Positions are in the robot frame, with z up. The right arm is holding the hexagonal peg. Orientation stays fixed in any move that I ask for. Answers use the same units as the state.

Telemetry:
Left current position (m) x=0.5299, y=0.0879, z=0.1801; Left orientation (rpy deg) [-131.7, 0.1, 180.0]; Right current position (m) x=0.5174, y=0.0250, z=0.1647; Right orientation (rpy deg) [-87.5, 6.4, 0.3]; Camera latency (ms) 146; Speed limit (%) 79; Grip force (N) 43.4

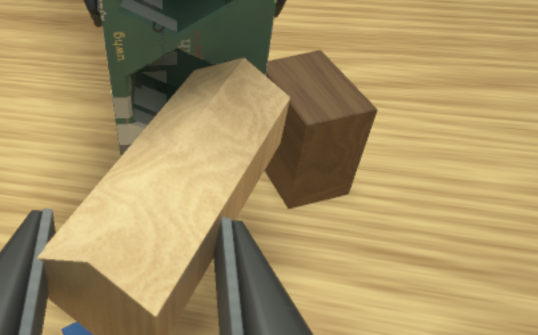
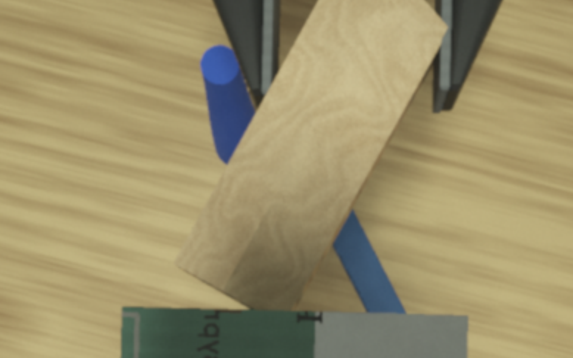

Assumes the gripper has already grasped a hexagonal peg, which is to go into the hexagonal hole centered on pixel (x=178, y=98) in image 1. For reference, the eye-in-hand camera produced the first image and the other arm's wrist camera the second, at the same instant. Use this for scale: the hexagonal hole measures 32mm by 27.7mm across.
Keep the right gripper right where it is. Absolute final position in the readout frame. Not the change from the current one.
x=0.5174, y=0.0250, z=0.1647
